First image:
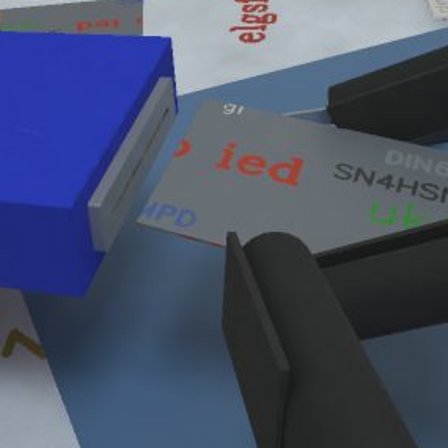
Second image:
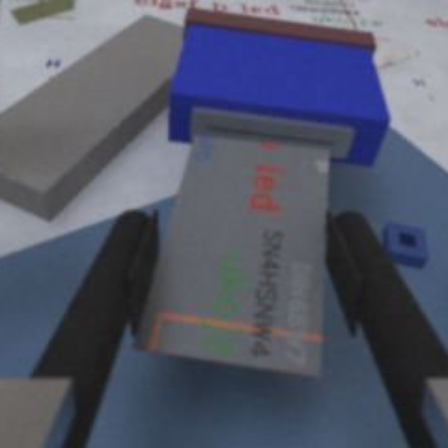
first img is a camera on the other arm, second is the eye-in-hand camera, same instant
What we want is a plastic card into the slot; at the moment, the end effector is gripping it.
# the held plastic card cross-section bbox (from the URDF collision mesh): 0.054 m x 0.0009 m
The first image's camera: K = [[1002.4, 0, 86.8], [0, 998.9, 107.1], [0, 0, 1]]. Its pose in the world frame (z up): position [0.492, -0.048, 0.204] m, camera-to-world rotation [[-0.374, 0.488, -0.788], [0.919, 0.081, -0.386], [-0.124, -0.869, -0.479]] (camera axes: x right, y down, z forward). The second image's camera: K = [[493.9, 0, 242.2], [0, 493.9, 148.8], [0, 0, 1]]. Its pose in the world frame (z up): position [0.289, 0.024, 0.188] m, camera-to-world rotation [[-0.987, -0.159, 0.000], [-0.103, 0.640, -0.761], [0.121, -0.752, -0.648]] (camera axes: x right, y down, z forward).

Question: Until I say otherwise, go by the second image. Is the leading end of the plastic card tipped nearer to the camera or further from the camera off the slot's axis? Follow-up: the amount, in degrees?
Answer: 7.3 deg nearer
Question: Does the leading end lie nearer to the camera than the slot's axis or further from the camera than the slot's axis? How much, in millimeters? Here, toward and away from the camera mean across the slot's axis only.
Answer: 5 mm nearer
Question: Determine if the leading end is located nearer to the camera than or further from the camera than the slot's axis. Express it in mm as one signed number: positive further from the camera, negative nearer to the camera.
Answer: -5
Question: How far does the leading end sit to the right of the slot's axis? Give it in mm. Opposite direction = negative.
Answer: -4
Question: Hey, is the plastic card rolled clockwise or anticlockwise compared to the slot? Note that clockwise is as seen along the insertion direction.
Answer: anticlockwise
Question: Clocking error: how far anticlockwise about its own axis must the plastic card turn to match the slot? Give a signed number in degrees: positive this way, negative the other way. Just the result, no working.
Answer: -6.0
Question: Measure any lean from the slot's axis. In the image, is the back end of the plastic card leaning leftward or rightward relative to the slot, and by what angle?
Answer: Leftward, 5.5°
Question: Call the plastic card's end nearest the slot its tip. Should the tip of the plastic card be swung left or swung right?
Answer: It should be swung left.
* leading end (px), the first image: x=172, y=156
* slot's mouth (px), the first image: x=142, y=157
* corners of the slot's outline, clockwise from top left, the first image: x=167, y=107, x=167, y=111, x=112, y=215, x=112, y=210
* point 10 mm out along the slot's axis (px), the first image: x=177, y=160
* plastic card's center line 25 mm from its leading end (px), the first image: x=265, y=179
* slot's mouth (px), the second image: x=270, y=135
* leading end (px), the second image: x=261, y=142
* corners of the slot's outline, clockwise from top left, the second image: x=208, y=126, x=333, y=142, x=332, y=145, x=208, y=129
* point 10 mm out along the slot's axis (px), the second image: x=270, y=151
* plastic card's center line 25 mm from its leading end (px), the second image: x=252, y=192
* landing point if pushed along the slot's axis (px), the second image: x=261, y=127
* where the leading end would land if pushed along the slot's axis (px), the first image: x=136, y=154
